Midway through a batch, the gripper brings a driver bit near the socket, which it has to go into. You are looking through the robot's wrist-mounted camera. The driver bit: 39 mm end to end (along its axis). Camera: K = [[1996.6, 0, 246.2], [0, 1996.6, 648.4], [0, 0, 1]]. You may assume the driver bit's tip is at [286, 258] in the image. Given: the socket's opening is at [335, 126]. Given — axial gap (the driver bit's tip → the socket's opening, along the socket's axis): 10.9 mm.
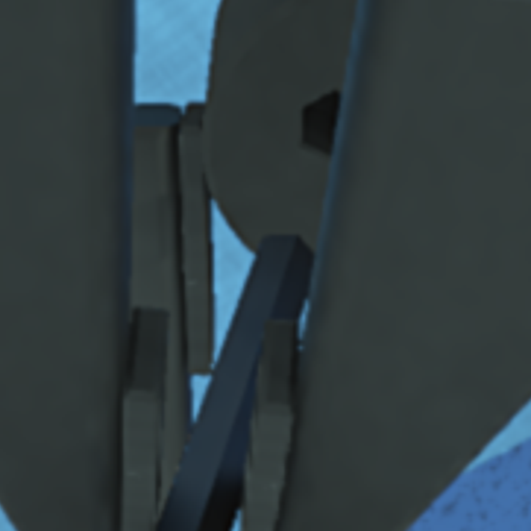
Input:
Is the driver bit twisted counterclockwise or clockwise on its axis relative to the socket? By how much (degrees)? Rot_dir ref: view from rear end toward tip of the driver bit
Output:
clockwise, 20°
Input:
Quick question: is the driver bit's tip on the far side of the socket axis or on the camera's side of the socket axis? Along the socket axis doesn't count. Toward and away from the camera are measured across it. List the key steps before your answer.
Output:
Tip at [286, 258], socket at [335, 126]
Gap along the axis ≈ 10.9 mm
Pushed straight in, it lands at [290, 182]
Its miss has a component of 57.4 px away from the camera
Scale that way ≈ 10.6 px/mm
Offset = 57.4 / 10.6 = 5.4 mm
Answer: far side
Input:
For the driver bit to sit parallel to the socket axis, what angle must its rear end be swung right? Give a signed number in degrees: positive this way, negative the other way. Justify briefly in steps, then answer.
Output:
Tip at [286, 258]
30 mm back along its center line: [203, 503]
If it were straight, that would be at [272, 510]
The difference has a component of 70.1 px left
At about 14.41 px/mm, that's 70.1 / 14.41 = 4.9 mm
Its rear end leans asin(4.9 / 30) = 9° that way, so its tip points right
Answer: 9
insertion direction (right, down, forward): [0.05, -0.72, 0.70]
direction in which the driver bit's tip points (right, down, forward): [0.21, -0.70, 0.68]
